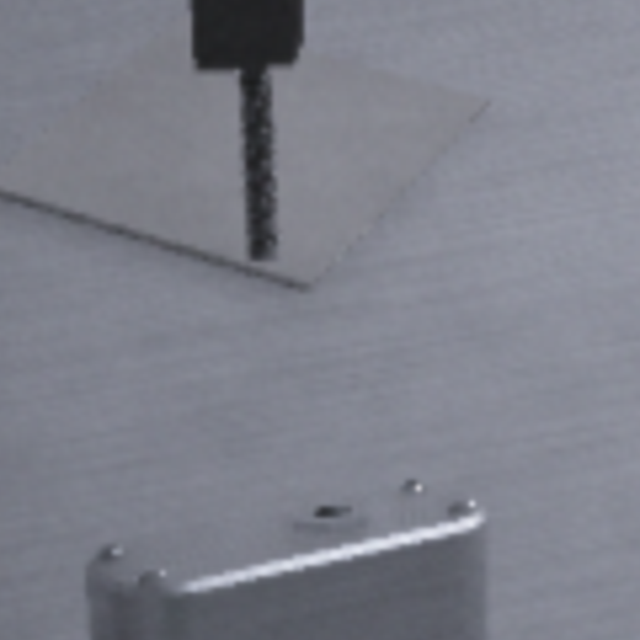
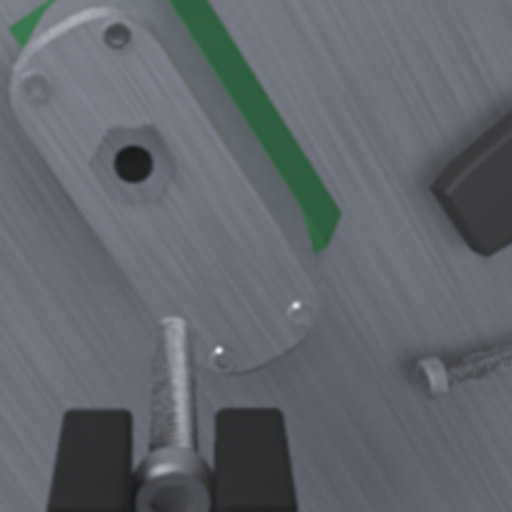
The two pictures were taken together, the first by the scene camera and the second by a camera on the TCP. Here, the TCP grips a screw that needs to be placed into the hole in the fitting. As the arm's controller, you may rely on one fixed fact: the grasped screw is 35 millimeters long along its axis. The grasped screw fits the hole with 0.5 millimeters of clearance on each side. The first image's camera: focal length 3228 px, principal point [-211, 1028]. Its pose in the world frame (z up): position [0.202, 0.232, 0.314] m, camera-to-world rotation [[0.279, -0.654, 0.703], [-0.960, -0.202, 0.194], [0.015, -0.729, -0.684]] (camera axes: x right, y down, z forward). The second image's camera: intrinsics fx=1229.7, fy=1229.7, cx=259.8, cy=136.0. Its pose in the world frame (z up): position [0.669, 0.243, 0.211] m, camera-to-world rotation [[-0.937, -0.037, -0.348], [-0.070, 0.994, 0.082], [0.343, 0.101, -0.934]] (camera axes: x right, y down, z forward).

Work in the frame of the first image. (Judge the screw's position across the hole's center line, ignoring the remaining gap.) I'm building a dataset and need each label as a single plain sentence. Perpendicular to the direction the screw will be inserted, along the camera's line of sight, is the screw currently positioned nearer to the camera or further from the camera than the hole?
It is positioned nearer to the camera.
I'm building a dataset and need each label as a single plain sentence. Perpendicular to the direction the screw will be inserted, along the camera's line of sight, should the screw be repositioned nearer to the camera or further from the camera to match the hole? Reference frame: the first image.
It should be repositioned further from the camera.
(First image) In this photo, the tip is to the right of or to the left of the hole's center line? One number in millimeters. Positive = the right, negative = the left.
-8.5
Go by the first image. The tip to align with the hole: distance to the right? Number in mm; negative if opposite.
8.5
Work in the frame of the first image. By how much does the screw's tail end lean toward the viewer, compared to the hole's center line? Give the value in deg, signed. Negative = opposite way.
0
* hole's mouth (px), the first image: [332, 511]
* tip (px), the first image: [263, 259]
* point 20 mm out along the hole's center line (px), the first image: [327, 382]
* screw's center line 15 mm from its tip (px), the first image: [258, 155]
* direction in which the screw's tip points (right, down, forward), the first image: [0.11, 0.90, 0.42]
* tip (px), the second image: [174, 334]
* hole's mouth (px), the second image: [133, 164]
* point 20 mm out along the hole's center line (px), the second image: [128, 211]
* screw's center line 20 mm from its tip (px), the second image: [173, 420]
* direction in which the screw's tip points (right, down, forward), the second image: [-0.06, -0.29, 0.96]
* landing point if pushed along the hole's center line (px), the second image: [175, 215]
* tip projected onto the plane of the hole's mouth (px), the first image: [275, 526]
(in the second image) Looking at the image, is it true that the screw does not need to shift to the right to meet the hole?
Yes
